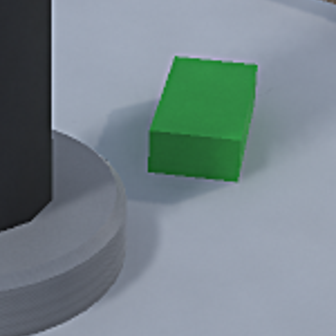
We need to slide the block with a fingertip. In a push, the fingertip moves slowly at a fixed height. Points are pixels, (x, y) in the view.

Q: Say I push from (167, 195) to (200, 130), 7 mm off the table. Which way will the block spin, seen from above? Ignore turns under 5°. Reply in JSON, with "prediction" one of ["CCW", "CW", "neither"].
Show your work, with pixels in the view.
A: In the view, it goes mostly up.
The center of mass is at (204, 116).
The push's line passes through the center of mass.
Pushing up, through the center of mass, slides it with almost no turn.
Answer: {"prediction": "neither"}
